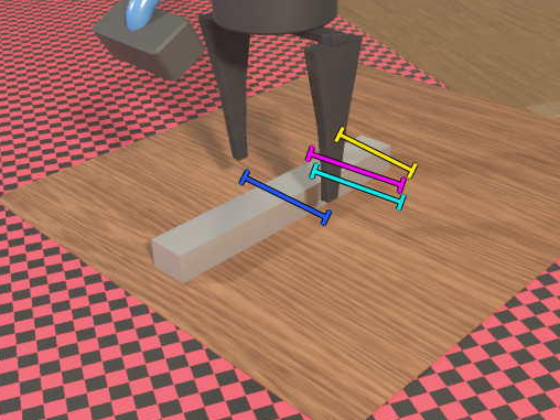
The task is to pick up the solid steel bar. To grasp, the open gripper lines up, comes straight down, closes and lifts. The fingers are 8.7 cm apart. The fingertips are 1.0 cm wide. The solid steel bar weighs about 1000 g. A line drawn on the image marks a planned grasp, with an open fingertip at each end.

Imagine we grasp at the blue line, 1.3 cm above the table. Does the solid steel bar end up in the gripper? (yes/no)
yes
